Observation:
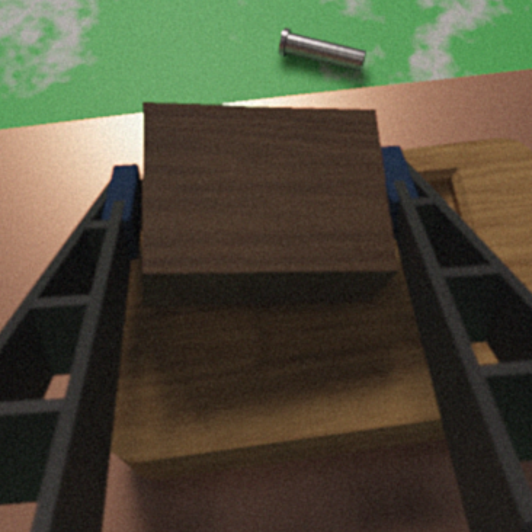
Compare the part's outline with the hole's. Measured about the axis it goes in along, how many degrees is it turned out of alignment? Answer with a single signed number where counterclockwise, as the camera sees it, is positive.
-3 degrees
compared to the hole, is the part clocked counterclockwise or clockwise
clockwise
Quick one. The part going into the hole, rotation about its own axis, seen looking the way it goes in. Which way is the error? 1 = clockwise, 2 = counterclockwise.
1
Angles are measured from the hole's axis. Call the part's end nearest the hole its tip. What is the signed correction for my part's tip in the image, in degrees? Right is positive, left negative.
10°
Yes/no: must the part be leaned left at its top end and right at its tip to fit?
yes
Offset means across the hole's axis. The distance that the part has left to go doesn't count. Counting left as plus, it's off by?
28 mm
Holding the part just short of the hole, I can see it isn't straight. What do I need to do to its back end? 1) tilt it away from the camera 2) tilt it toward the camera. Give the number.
1
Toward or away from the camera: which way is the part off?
Away from the camera
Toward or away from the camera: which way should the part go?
Toward the camera
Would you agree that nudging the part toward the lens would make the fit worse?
No
